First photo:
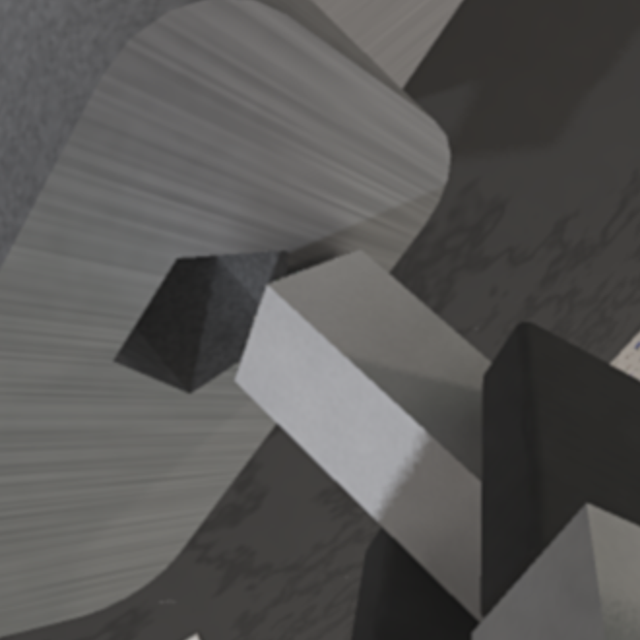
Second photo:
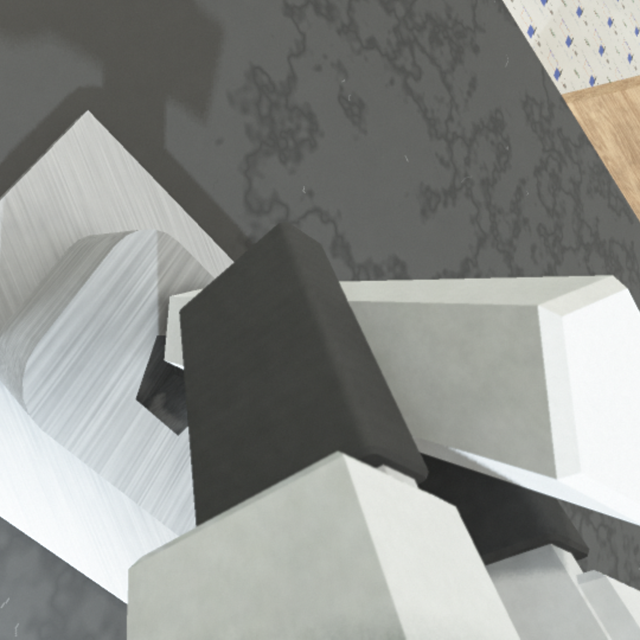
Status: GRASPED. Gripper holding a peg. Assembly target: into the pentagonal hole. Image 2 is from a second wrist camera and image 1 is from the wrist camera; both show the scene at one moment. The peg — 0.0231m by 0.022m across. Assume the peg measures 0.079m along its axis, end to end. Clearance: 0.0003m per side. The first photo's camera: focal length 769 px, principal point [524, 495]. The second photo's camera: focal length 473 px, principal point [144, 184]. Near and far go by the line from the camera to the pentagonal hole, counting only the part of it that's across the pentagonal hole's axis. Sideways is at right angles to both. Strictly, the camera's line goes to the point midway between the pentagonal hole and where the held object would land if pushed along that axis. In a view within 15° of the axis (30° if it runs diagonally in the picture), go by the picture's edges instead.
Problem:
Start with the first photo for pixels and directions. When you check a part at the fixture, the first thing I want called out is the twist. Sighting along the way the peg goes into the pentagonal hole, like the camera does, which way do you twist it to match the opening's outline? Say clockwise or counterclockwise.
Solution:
clockwise
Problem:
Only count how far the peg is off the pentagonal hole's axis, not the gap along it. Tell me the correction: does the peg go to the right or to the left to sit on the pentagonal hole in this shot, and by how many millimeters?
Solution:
To the left, 8.6 millimeters
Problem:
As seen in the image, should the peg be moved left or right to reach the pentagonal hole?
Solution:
Left
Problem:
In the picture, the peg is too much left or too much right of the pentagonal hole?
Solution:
Too much right
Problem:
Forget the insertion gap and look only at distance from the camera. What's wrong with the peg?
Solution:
Too far from the camera.
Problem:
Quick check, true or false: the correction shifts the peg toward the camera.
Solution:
True
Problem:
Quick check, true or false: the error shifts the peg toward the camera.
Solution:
False
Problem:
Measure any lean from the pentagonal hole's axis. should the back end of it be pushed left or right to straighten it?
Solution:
left
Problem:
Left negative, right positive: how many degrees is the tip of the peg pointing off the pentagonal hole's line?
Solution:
-5°
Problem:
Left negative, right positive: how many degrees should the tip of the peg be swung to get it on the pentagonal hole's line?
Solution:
5°
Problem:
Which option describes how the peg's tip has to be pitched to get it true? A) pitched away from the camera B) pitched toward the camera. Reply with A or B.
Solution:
B
